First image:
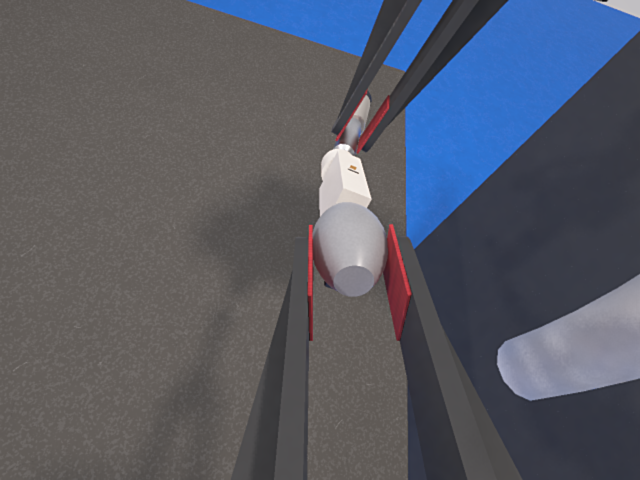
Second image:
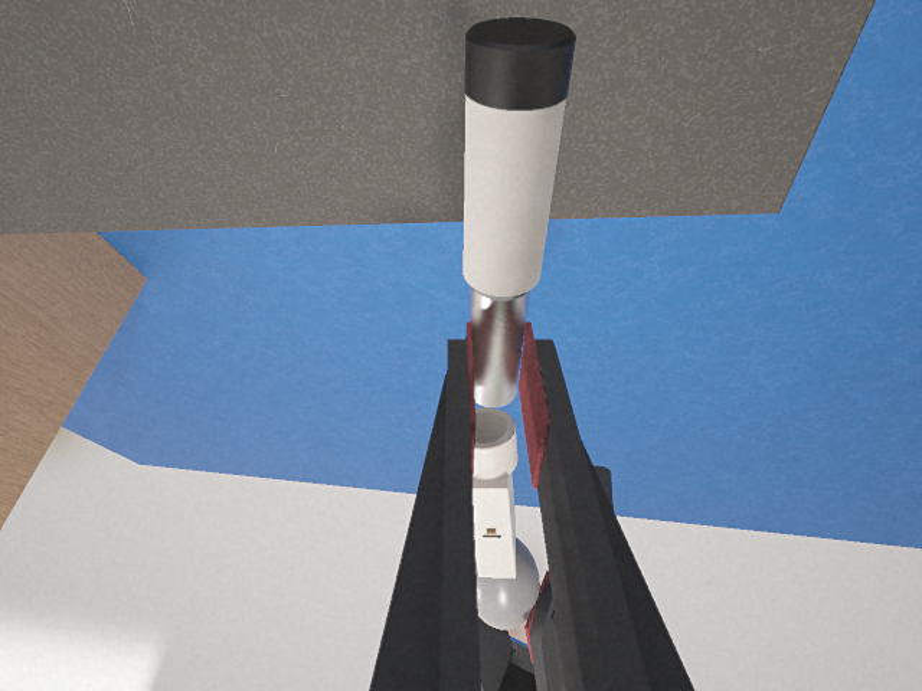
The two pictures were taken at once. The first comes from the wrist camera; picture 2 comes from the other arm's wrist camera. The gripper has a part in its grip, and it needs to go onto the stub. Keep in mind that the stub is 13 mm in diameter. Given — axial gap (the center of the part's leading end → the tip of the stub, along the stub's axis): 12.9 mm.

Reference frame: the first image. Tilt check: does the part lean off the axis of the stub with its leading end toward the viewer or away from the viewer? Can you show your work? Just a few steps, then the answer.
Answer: Leading end at [337, 164]
50 mm back along its center line: [344, 212]
If it were straight, that would be at [319, 225]
The difference has a component of 16.9 px toward the viewer
At about 1.88 px/mm, that's 16.9 / 1.88 = 9.0 mm
Its tail end leans asin(9.0 / 50) = 10° that way, so its leading end points away from the viewer
Final answer: Away
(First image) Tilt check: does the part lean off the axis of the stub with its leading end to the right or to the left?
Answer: Left
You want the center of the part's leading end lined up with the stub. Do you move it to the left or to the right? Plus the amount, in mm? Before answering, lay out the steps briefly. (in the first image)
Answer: Leading end at [337, 164], stub at [342, 156]
Gap along the axis ≈ 12.9 mm
Pushed straight on, it lands at [341, 152]
Its miss has a component of 2.0 px to the left
Scale that way ≈ 1.82 px/mm
Offset = 2.0 / 1.82 = 1.1 mm
Final answer: 1.1 mm right
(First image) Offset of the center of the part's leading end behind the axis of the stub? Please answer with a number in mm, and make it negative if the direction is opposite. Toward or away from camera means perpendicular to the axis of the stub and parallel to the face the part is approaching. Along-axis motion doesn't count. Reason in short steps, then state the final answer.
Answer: The first image: leading end at [337, 164], stub at [342, 156]
The second image: leading end at [484, 426], stub at [491, 393]
Let g be the gap along the axis, d the offset away from the first image's camera, and s the offset to the right in the first image
s ≈ -1.1 mm
In the first image it looks 4.6 mm out along the axis: 0.5 g + 0.87 d = 4.6
In the second image it looks 9.6 mm out along the axis: 0.64 g - 0.76 d + 0.11 s = 9.6
Solving: g = 12.8 mm, d = -2.0 mm
Final answer: -2.0
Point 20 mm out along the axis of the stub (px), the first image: [336, 175]
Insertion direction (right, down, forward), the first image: [0.21, -0.64, 0.74]
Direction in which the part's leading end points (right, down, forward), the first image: [0.01, -0.55, 0.84]
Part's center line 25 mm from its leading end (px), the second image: [491, 488]
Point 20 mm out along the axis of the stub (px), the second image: [488, 436]
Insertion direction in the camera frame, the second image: [-0.01, -0.72, -0.70]
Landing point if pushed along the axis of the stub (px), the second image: [486, 398]
